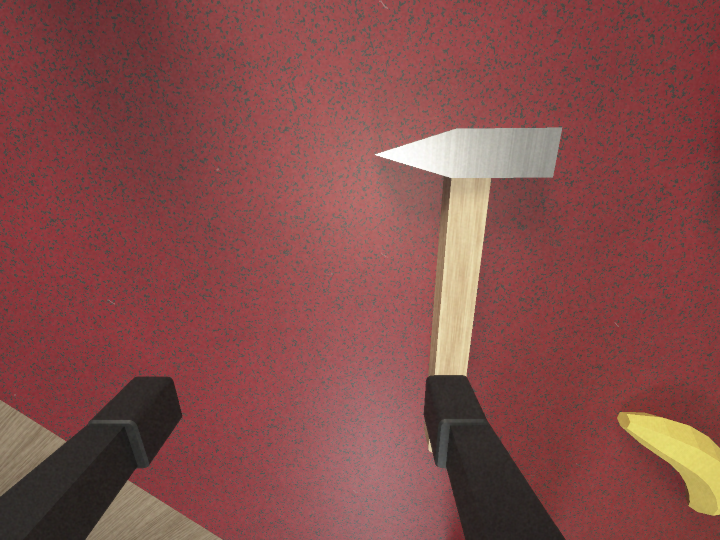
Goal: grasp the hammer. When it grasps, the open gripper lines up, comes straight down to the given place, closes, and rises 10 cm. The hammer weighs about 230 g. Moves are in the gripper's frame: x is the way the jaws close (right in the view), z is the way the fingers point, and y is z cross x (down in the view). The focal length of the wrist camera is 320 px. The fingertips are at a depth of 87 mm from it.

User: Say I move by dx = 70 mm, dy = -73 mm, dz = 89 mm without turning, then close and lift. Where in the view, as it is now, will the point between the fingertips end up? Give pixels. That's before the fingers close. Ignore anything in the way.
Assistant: (479, 127)

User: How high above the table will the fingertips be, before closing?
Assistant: 11 mm

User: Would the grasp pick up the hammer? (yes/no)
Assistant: no
